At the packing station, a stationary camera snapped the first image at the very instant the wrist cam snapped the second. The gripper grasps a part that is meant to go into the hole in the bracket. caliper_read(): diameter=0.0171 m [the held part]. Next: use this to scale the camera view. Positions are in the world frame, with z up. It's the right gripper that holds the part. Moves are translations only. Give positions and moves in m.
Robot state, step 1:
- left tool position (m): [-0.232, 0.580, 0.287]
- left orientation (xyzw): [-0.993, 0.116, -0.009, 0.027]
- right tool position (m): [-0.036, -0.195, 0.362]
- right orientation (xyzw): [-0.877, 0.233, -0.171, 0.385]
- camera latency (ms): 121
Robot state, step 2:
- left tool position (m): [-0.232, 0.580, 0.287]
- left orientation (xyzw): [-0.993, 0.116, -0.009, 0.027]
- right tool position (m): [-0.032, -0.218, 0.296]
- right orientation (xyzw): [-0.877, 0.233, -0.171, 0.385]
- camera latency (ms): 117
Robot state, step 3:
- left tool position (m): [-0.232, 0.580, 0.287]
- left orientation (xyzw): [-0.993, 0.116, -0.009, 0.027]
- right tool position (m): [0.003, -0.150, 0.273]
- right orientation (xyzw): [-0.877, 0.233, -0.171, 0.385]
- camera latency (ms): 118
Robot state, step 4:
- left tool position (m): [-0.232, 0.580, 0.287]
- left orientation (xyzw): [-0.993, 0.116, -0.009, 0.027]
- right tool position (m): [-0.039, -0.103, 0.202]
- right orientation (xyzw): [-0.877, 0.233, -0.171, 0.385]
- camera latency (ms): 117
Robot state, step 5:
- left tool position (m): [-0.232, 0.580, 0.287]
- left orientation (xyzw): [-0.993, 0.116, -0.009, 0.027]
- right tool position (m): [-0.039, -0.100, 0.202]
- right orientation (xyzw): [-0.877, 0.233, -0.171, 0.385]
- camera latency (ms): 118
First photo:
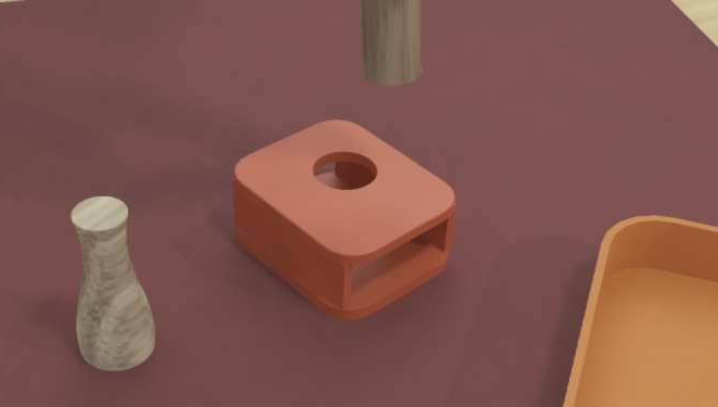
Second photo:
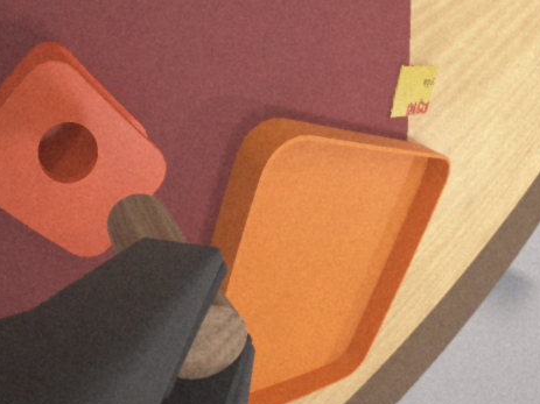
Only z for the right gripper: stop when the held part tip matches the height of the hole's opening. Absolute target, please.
[-0.039, -0.100, 0.164]
